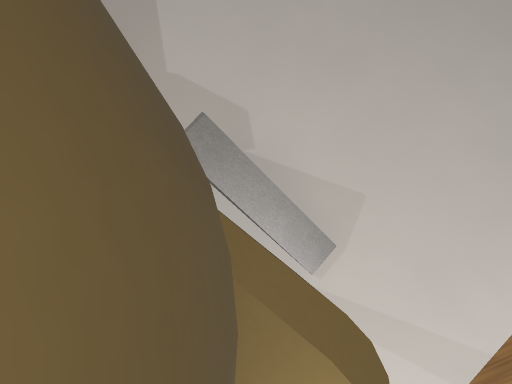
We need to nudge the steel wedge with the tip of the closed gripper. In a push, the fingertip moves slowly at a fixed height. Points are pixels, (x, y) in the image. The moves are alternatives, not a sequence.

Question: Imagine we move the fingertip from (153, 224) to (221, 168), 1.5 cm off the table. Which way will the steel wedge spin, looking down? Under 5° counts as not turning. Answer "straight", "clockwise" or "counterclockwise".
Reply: clockwise

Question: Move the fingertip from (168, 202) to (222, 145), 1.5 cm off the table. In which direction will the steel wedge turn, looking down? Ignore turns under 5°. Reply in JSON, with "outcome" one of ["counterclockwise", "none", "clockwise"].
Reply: {"outcome": "clockwise"}

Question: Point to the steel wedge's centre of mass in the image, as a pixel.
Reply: (242, 185)

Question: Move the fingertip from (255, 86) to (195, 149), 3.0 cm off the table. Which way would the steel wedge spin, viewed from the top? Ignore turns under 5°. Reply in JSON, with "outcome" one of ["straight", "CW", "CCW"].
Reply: {"outcome": "CCW"}

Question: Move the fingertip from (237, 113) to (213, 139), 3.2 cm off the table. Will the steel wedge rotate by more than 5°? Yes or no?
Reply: Yes

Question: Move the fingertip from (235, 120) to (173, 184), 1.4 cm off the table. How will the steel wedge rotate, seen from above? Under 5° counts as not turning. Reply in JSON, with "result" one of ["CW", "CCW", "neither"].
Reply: {"result": "CCW"}
